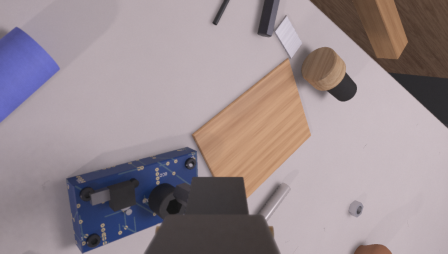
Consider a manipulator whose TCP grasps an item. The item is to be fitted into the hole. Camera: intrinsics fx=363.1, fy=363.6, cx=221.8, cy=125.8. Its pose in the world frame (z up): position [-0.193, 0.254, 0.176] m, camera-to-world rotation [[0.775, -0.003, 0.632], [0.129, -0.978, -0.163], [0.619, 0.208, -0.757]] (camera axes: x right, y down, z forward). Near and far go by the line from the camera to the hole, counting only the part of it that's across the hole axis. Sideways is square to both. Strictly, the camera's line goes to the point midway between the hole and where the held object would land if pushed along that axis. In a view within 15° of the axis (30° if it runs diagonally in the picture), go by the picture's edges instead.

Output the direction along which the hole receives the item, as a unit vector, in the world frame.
[0.00, 0.00, -1.00]

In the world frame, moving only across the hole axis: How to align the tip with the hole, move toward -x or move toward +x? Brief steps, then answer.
Move toward the bottom of the picture ≈ 7.6 mm, along [-0.57, -0.82, 0.00]
Move further from the camera ≈ 9.5 mm, along [0.82, -0.57, 0.00]
x: 7.6 × -0.57 + 9.5 × 0.82 = 3.5 mm
Answer: +x

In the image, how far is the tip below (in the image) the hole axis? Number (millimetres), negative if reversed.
-7.6

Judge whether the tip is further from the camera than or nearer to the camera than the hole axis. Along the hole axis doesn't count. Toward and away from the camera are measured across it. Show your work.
Tip at (180, 191), hole at (174, 206)
Gap along the axis ≈ 8.9 mm
Pushed straight in, it lands at (171, 185)
Its miss has a component of 14.8 px nearer to the camera
Scale that way ≈ 1.56 px/mm
Offset = 14.8 / 1.56 = 9.5 mm
Answer: nearer
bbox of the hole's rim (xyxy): [166, 198, 182, 215]
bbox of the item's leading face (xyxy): [173, 183, 187, 199]
